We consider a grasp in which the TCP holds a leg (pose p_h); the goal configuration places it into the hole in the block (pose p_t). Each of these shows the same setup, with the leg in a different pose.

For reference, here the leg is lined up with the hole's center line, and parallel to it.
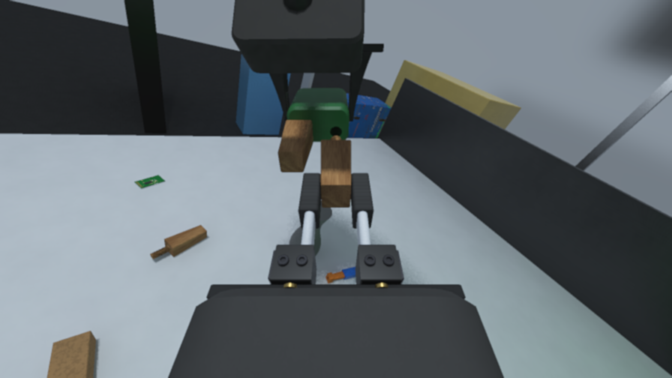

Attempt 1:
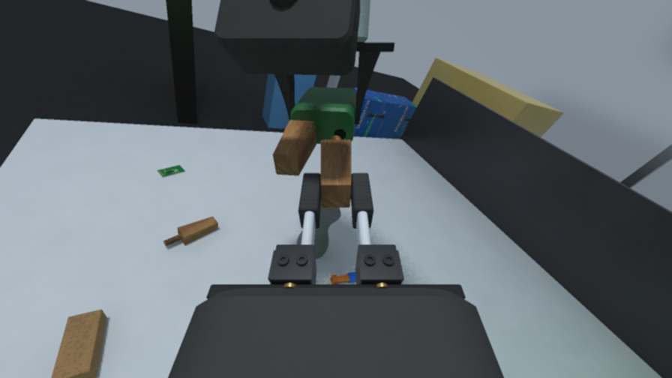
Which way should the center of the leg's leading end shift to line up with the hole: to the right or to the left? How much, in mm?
right, 2 mm

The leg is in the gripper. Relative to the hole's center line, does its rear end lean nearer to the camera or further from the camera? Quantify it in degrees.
nearer, 2°

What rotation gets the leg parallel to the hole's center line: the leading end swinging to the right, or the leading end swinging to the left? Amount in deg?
right, 6°

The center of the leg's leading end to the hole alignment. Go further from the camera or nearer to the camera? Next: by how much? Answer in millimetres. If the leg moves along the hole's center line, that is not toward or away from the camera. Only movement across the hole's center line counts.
nearer, 2 mm

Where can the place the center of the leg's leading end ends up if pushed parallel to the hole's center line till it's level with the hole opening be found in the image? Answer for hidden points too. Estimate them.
(337, 136)
